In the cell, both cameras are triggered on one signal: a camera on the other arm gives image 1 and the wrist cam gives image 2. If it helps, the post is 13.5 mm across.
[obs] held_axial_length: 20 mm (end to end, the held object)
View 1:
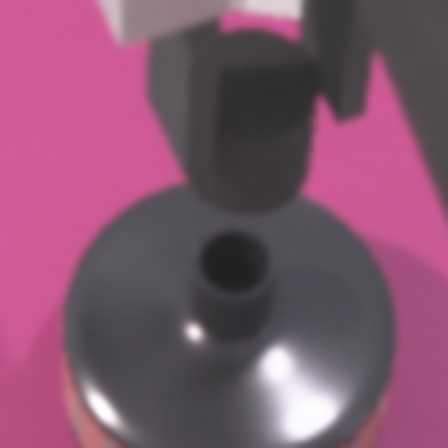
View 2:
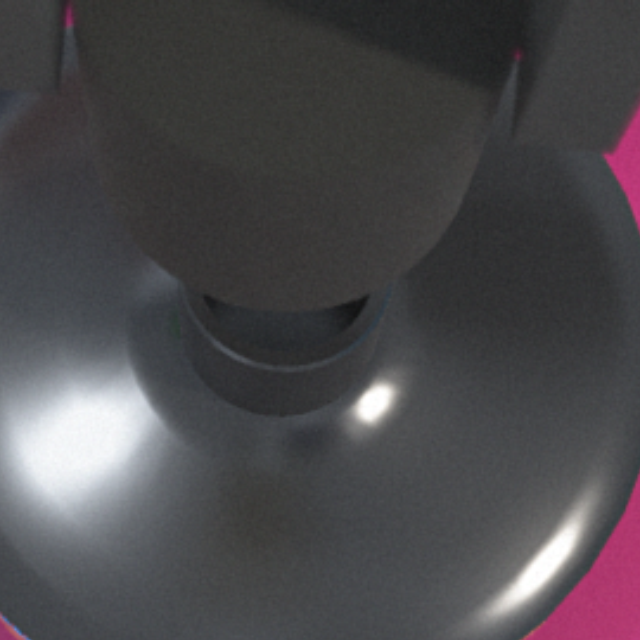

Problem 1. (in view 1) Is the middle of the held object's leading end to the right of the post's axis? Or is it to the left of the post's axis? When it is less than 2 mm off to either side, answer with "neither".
neither
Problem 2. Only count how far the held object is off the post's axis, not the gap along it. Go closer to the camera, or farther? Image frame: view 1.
Closer.
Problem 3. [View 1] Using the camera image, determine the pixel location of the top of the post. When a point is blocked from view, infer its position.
[234, 261]
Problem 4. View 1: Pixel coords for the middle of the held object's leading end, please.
[245, 160]
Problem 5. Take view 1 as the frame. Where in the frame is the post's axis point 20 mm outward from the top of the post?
[240, 192]
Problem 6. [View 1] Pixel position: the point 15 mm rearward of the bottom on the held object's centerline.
[250, 102]
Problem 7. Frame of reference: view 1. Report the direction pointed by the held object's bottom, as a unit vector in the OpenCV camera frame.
[-0.03, 0.67, 0.74]
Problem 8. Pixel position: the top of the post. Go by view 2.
[286, 264]
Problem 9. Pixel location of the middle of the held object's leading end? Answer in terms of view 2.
[284, 125]
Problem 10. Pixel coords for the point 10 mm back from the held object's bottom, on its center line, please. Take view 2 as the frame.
[292, 48]
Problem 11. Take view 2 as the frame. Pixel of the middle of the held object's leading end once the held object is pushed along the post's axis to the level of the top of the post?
[269, 277]
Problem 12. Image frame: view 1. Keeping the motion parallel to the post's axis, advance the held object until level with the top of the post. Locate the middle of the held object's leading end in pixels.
[237, 254]
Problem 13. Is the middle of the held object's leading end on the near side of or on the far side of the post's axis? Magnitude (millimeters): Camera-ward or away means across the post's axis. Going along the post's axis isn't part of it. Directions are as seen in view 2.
near side, 1 mm
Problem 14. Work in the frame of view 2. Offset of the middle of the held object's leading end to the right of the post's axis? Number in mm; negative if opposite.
-1
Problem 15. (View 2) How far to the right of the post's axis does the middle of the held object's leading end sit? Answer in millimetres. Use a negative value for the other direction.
-1
